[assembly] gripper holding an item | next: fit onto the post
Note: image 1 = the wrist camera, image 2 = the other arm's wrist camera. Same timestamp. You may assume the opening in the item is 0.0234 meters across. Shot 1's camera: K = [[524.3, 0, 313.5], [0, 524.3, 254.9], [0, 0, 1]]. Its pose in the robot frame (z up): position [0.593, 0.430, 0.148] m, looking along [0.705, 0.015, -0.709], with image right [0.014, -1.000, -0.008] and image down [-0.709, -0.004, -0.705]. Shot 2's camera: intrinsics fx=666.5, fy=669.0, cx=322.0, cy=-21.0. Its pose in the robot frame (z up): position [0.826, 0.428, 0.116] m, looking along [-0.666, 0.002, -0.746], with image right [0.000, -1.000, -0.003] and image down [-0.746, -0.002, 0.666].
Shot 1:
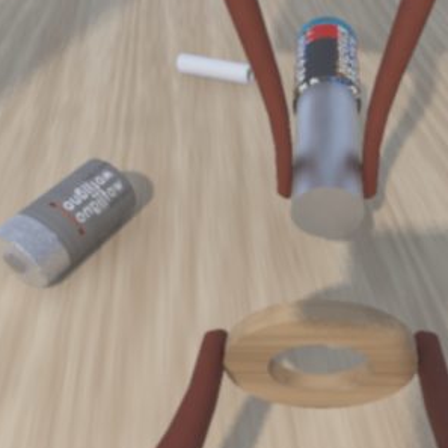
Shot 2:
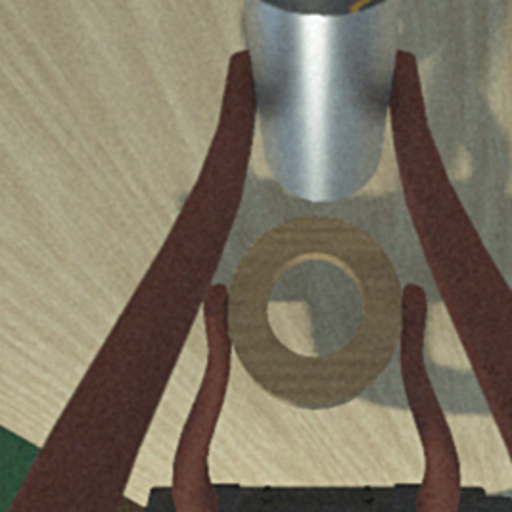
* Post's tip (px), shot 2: (322, 144)
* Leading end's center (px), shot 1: (320, 350)
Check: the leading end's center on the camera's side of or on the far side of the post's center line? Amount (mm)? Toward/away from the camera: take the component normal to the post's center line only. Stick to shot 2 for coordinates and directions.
13 mm to the camera's side
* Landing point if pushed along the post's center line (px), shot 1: (321, 183)
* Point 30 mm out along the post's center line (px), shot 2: (322, 209)
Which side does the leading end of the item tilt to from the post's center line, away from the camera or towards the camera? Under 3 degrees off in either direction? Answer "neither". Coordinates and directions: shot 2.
neither
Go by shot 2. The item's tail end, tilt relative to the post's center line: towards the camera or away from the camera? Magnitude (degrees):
0 degrees
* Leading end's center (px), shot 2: (315, 302)
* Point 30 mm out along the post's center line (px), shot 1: (327, 294)
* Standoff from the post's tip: 54 mm
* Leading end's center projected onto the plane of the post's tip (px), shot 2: (312, 207)
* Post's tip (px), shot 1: (327, 213)
